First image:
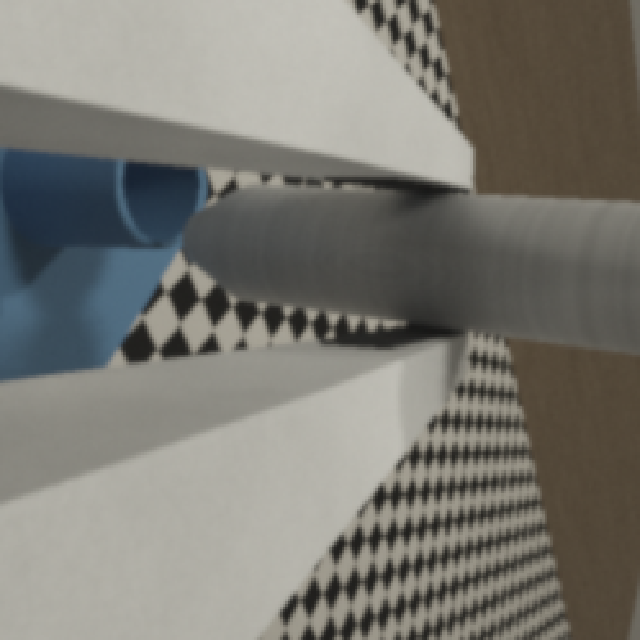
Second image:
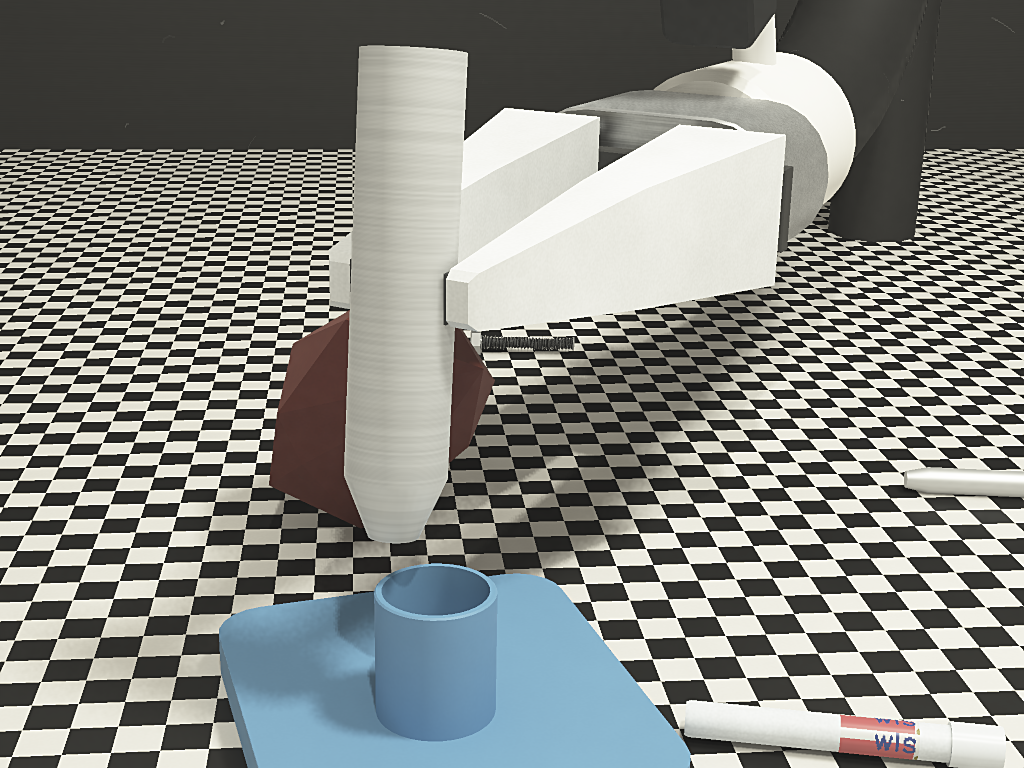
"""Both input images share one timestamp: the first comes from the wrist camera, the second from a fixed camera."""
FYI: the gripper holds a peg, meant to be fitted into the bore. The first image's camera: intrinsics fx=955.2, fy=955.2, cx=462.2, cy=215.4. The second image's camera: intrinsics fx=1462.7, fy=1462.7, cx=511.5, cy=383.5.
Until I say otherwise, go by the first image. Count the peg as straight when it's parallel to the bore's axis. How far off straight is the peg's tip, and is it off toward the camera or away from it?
9°, away from the camera
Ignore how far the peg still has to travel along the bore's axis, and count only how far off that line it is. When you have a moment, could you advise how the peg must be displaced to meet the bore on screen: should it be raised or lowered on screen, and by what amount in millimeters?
Raised, 10.8 mm
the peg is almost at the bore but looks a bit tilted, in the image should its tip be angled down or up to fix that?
its tip should be angled down.
